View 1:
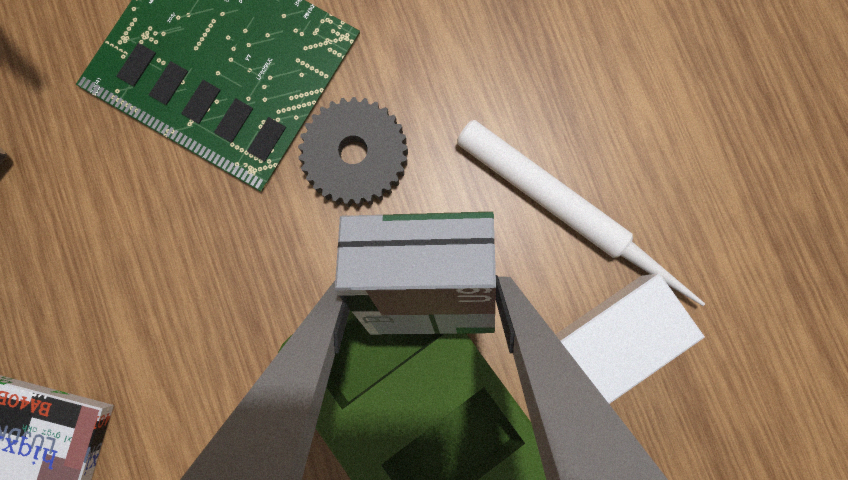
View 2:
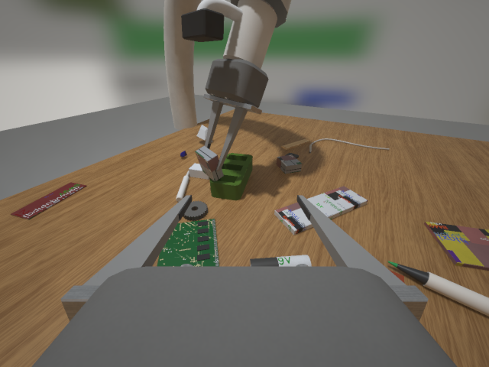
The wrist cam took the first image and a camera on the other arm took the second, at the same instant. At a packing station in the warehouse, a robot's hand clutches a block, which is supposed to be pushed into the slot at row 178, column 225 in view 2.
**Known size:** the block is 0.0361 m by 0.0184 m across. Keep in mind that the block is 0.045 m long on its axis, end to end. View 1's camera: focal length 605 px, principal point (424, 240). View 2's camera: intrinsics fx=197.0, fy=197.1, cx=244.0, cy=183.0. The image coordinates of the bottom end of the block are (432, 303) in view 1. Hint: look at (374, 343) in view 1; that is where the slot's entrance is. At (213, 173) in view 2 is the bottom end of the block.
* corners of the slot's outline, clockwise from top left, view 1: (303, 353), (405, 278), (445, 333), (342, 409)
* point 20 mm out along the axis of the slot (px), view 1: (368, 347)
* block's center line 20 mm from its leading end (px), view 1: (425, 282)
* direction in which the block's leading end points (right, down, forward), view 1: [0.10, 0.37, 0.92]
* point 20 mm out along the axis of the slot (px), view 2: (224, 167)
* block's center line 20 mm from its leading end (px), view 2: (210, 165)
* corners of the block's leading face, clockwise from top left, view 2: (203, 171), (211, 166), (223, 175), (215, 181)
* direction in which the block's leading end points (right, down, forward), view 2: [0.13, 0.67, 0.73]
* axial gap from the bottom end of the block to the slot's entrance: 5.2 mm
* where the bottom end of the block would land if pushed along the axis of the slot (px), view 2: (213, 176)
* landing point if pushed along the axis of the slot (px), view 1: (432, 303)
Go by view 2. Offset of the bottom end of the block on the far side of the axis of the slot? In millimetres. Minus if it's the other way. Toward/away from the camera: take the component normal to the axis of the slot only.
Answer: 8.4
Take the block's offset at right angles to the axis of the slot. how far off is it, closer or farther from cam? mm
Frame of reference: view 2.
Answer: farther, 8.4 mm
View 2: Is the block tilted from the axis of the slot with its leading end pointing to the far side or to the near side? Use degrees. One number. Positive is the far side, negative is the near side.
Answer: 13
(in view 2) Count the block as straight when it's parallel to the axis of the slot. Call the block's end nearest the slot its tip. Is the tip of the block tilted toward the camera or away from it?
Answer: away
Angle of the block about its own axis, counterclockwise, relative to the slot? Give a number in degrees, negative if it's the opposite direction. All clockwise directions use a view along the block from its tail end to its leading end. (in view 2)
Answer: -36
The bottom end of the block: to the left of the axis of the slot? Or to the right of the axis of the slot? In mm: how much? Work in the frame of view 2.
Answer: 19.4 mm left
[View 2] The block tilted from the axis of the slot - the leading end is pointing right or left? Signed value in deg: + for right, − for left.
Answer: 10
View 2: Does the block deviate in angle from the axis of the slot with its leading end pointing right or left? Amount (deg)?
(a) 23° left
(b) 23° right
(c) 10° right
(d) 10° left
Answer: c
